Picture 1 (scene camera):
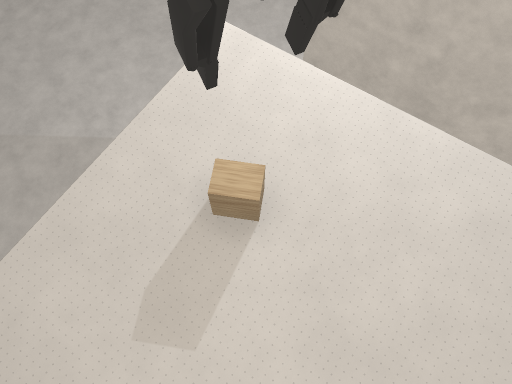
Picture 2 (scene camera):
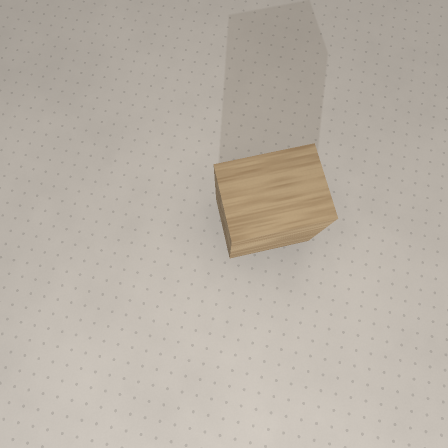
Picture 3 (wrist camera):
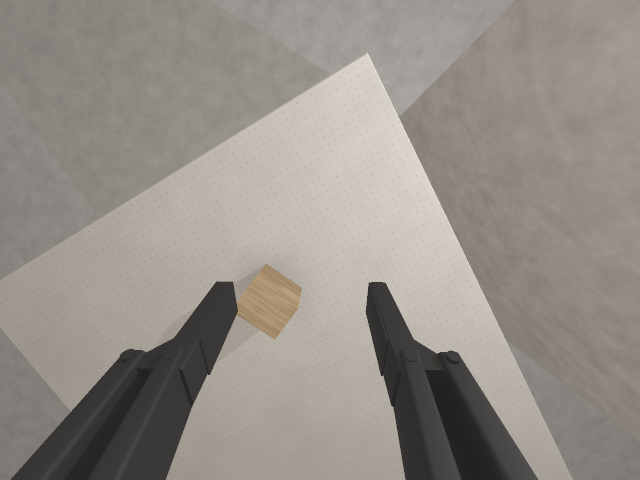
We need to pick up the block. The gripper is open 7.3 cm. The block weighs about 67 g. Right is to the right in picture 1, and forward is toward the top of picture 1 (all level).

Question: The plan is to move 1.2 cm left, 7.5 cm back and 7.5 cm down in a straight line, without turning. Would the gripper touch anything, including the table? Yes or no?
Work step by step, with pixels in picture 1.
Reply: Path of the gripper's tip: [251, 60] to [239, 179]
Height above the table: 15.0 cm to 7.5 cm
Nothing is in the way.
Answer: No
